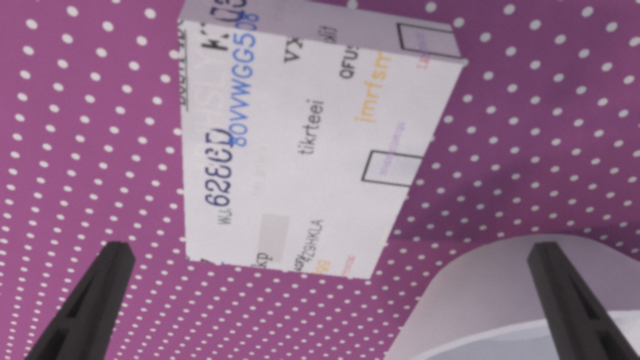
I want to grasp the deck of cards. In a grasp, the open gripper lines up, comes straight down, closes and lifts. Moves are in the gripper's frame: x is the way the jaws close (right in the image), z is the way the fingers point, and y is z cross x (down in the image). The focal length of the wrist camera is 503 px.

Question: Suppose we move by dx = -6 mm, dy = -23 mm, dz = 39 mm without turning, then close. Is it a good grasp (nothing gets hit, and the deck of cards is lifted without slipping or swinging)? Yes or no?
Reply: Yes

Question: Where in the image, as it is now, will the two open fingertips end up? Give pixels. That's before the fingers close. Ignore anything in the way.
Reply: (125, 65) and (489, 63)

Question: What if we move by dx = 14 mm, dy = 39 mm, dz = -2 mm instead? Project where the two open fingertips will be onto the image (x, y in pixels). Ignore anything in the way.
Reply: (221, 340) and (544, 342)

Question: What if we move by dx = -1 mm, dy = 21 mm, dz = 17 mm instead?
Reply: (165, 244) and (485, 244)
